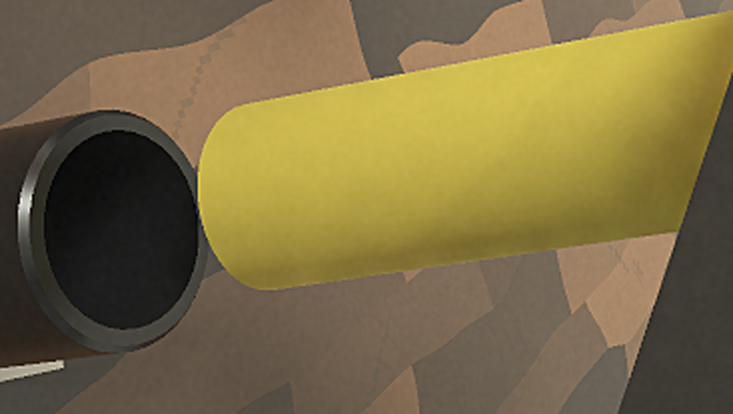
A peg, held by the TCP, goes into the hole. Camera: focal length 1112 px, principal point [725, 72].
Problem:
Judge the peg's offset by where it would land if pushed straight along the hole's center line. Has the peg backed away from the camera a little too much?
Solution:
Yes

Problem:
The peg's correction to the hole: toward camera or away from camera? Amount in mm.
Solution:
Toward camera, 5 mm.

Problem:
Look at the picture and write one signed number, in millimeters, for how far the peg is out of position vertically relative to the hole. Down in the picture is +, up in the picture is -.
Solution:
-1 mm

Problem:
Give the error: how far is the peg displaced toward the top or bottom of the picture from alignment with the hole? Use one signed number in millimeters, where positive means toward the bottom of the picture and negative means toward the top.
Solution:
-1 mm
